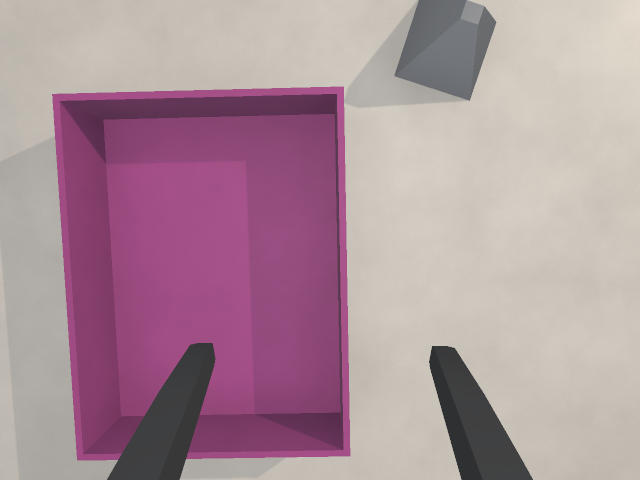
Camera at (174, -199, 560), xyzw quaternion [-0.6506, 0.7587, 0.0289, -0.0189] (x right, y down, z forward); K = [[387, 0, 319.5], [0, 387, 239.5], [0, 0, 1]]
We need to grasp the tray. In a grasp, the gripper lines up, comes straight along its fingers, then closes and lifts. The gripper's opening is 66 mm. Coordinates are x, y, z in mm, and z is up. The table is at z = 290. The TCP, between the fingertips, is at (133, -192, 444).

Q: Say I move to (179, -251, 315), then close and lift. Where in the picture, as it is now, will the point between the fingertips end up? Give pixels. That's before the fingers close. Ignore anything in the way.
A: (404, 192)

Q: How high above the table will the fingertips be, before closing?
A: 25 mm

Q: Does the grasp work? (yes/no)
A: no
